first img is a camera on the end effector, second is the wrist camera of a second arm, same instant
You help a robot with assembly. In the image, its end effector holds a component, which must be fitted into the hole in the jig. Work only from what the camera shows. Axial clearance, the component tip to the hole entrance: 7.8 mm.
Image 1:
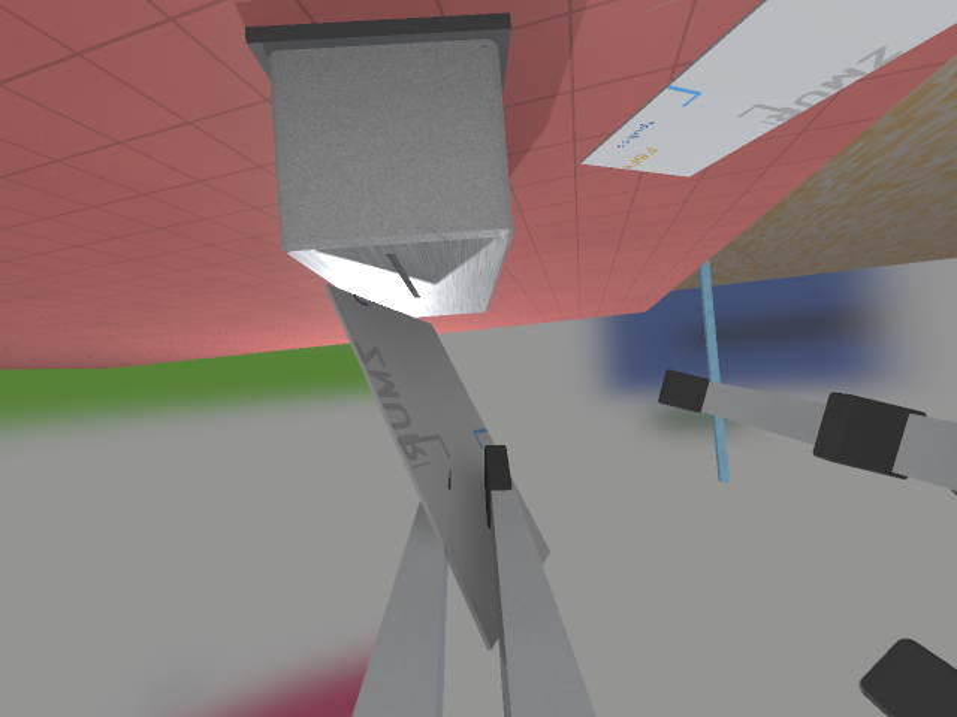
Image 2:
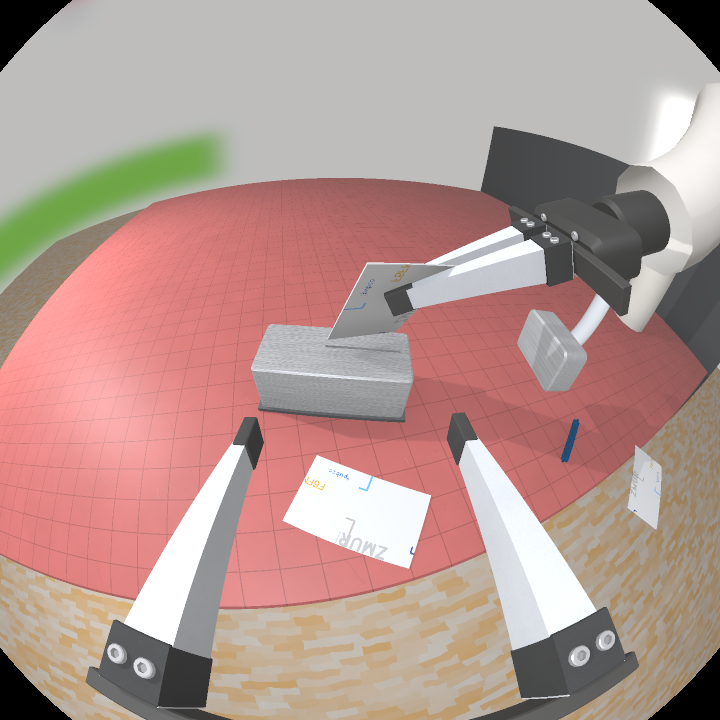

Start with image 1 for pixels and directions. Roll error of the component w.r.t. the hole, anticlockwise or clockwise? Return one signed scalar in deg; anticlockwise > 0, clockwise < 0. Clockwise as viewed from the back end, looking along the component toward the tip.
21.6

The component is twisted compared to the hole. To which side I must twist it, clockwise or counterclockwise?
Clockwise

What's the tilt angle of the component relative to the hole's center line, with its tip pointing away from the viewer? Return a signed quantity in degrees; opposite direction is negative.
19.4

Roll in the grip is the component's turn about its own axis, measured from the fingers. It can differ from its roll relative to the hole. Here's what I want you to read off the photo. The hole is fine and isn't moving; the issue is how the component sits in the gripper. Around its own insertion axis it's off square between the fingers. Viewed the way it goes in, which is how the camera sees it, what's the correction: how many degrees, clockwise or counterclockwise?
25.7 degrees clockwise

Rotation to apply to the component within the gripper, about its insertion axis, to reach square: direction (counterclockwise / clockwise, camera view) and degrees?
clockwise, 25.7°
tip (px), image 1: [388, 308]
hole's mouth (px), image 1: [406, 280]
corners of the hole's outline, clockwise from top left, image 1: [385, 254], [394, 253], [420, 297], [414, 297]
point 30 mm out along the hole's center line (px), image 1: [414, 379]
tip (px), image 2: [362, 335]
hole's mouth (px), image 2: [362, 348]
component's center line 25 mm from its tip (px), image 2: [374, 319]
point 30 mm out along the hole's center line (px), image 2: [366, 315]
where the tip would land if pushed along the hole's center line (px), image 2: [362, 343]
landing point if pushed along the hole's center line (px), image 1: [386, 282]
